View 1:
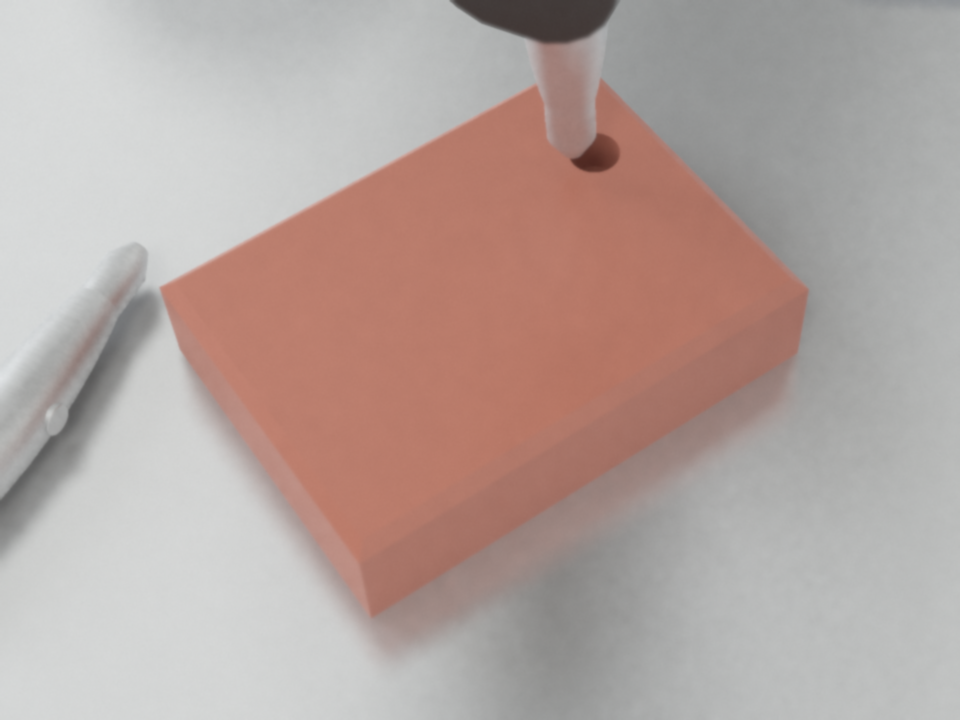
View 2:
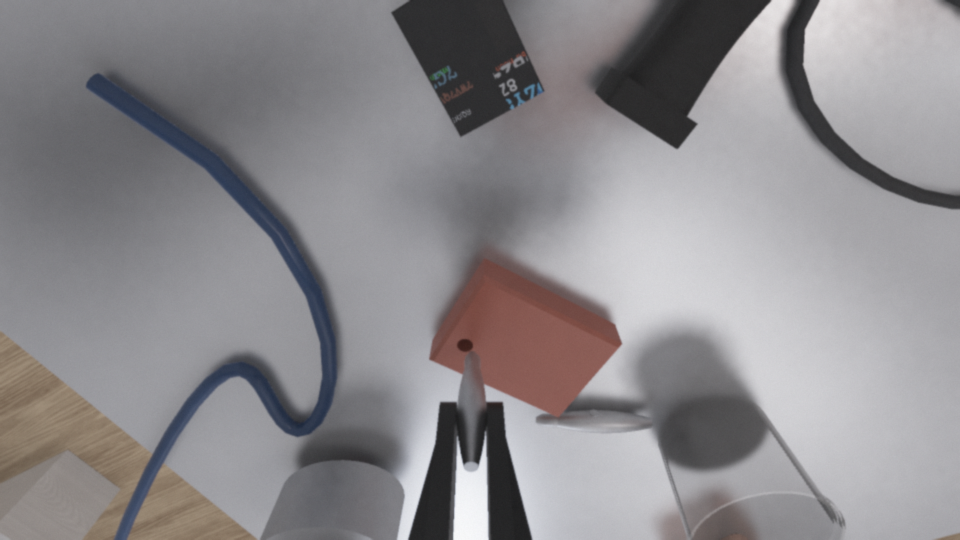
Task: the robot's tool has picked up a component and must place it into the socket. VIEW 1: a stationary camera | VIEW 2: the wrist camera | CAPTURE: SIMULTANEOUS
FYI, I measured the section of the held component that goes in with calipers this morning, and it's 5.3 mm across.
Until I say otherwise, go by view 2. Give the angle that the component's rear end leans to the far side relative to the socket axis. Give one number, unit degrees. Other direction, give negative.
1

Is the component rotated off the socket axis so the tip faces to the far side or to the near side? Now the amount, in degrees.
1° to the near side

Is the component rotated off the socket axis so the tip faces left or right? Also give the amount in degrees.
2° left

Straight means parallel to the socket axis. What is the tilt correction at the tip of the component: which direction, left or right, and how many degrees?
Right, 2°

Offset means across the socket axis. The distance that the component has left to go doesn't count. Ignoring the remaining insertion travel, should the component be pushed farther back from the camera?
No.
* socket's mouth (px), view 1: (594, 152)
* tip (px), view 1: (572, 149)
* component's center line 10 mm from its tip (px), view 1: (568, 88)
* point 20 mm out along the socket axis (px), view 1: (595, 24)
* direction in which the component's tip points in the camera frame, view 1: [0.08, 0.54, 0.84]
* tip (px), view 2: (472, 353)
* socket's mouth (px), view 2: (465, 345)
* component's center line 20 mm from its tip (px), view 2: (472, 395)
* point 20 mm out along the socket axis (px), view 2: (461, 384)
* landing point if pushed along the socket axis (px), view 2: (472, 348)
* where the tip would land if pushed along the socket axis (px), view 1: (572, 166)

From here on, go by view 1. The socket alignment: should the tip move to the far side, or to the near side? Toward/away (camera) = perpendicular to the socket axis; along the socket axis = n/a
far side

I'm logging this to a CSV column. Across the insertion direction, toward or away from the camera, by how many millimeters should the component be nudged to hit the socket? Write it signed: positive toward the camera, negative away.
-1.9
